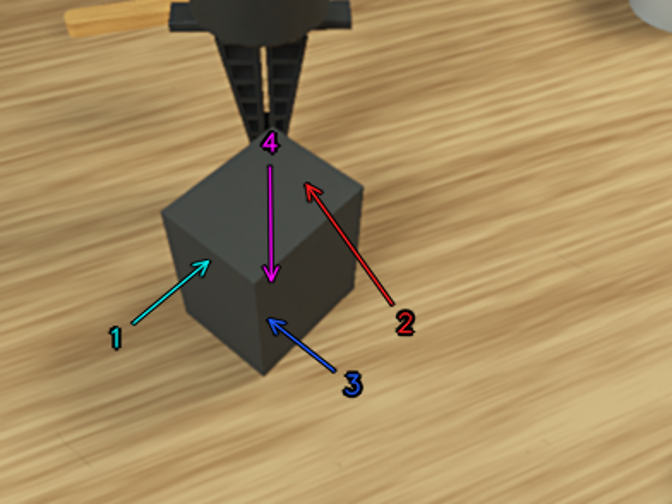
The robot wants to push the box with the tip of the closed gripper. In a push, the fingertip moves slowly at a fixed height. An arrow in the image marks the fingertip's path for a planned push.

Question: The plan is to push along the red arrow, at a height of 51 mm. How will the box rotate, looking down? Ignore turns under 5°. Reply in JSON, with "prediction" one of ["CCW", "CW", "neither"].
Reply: {"prediction": "CCW"}
